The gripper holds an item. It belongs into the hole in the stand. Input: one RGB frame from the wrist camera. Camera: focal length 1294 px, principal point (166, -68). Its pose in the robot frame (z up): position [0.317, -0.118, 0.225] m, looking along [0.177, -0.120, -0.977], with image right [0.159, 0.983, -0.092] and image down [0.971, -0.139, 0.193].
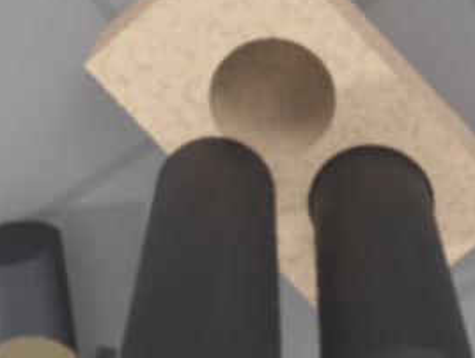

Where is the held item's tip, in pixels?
(215, 193)
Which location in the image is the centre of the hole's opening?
(272, 98)
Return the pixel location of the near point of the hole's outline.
(278, 37)
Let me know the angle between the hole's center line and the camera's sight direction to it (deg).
18°
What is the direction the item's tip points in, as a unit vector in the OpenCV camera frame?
[0.07, -0.18, 0.98]
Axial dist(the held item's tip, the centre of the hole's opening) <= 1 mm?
no
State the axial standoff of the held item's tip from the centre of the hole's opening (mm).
9.1 mm
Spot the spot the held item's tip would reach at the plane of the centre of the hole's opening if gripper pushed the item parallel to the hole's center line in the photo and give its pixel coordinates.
(218, 172)
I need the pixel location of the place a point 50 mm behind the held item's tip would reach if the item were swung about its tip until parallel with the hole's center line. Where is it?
(193, 353)
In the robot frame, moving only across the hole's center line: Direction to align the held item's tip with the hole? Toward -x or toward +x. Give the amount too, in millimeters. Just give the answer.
-x, 11.5 mm
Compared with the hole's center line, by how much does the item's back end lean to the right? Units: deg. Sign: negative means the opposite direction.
+1
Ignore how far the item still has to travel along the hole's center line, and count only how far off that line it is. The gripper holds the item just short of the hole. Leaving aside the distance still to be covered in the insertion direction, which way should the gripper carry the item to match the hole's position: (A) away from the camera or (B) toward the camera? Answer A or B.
B
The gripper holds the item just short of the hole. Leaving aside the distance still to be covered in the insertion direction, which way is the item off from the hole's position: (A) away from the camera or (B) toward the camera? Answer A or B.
A
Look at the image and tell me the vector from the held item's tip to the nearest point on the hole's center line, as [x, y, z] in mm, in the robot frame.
[-11.5, 10.7, 0.0]
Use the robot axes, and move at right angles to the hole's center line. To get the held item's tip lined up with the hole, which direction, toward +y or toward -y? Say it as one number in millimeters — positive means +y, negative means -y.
+10.7
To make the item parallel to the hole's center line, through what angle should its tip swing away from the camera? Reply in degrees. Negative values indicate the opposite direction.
-1
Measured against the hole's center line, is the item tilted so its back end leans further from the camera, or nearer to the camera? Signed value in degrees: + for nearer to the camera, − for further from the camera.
+1
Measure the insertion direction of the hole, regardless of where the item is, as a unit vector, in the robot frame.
[0.00, 0.00, -1.00]
